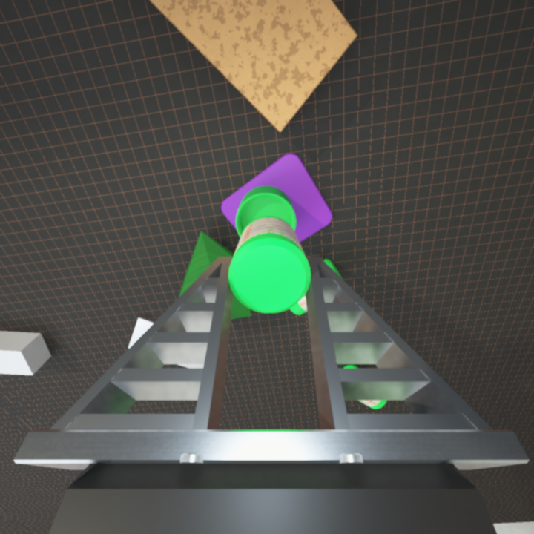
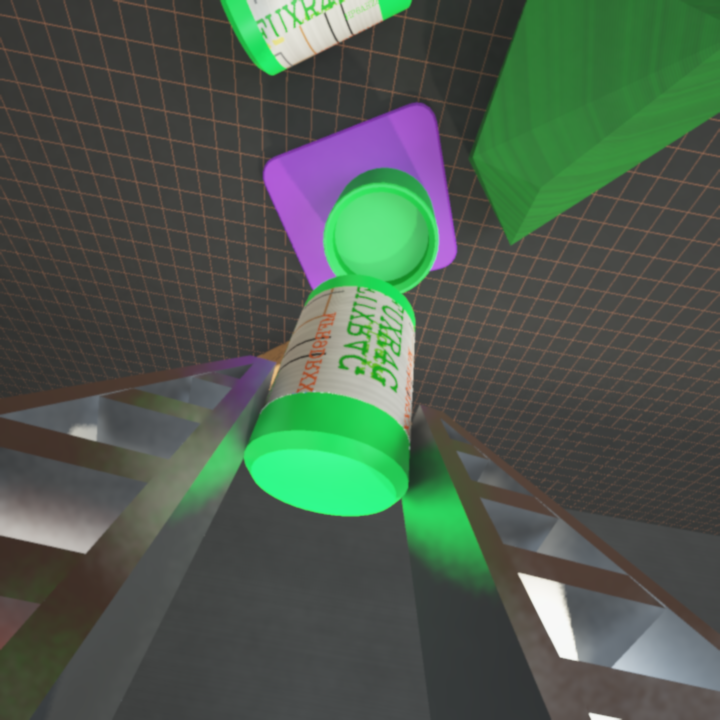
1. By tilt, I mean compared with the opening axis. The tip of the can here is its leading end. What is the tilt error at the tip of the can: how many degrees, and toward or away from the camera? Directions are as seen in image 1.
7° away from the camera

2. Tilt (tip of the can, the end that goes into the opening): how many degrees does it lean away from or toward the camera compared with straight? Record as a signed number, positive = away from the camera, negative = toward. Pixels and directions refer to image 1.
7°

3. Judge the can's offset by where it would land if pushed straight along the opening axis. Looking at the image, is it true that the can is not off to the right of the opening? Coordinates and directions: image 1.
No

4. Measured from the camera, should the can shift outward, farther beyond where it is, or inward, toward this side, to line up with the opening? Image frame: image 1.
Outward

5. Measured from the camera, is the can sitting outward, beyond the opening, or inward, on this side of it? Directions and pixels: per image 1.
Inward
